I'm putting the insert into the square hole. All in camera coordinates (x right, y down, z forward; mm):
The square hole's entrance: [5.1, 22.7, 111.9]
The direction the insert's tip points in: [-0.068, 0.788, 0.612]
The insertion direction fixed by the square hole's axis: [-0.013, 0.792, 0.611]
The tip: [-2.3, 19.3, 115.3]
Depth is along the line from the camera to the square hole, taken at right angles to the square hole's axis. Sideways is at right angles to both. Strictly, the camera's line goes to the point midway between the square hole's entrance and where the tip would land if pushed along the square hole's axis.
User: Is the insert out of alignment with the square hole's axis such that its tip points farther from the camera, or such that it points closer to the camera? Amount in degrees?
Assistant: 0.1° farther
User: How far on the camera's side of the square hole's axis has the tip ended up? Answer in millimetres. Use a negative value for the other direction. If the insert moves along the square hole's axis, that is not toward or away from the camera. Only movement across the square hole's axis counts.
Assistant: -4.5
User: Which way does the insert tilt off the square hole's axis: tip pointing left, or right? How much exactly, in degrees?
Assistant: 3.1° left
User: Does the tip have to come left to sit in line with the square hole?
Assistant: No
